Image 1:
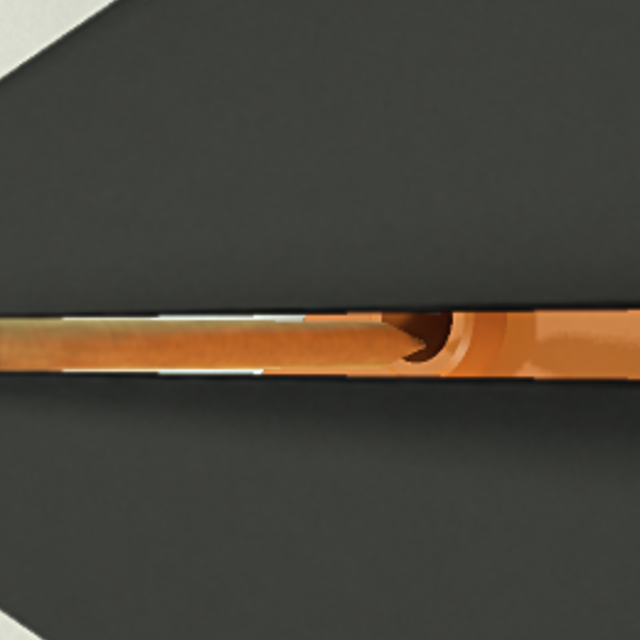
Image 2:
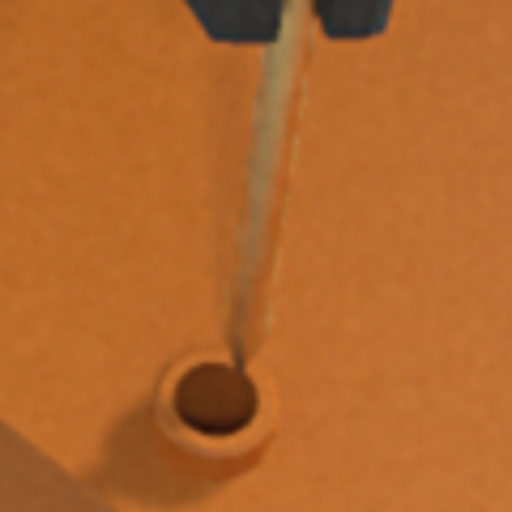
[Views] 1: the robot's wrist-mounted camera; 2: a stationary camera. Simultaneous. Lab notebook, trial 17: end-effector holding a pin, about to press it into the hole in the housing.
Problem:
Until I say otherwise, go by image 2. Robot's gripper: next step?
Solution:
Tilt the pin's rear end 3° toward the camera, pivoting on its tip. Shift the pin 1.3 mm left and 1.8 mm toward the camera. Then slide it straight in.
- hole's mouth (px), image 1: [416, 318]
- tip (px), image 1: [422, 344]
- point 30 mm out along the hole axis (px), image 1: [62, 314]
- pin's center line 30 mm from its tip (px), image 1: [81, 344]
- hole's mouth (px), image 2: [216, 399]
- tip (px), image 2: [240, 370]
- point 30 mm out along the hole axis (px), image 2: [255, 143]
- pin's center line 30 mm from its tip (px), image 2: [281, 90]
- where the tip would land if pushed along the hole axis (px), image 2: [238, 378]
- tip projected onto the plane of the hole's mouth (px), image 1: [434, 344]
